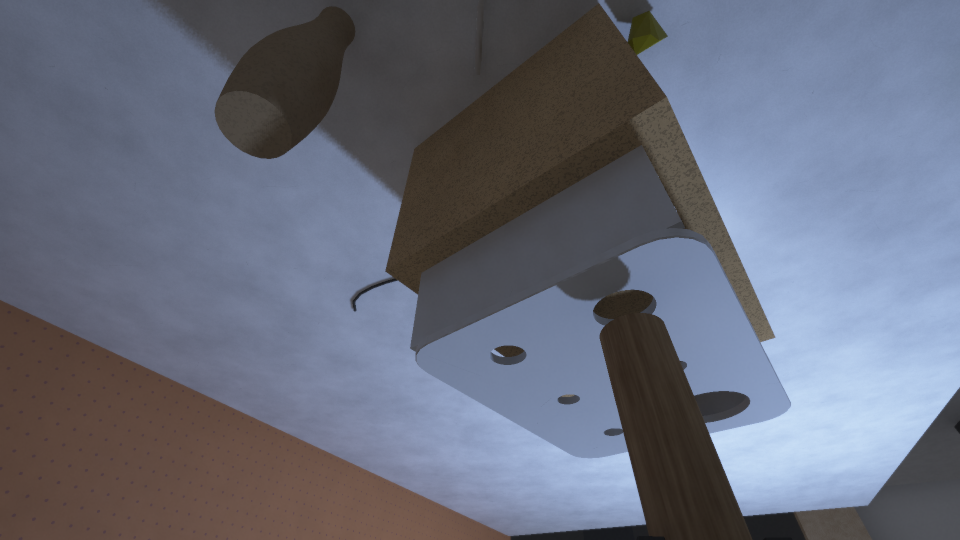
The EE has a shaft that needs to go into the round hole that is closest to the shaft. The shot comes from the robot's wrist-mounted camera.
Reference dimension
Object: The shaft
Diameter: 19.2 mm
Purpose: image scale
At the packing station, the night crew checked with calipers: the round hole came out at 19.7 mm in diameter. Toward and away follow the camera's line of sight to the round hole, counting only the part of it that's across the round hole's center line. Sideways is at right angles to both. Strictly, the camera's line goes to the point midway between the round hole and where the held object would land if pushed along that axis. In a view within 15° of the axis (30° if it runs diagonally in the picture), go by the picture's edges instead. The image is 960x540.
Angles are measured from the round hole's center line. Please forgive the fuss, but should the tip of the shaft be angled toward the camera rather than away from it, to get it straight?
Yes
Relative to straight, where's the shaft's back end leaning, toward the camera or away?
It's leaning toward the camera.
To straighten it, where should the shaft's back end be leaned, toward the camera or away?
It should be leaned away from the camera.
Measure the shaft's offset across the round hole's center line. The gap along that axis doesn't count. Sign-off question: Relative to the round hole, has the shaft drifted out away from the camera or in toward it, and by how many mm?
In toward the camera, 0.9 mm
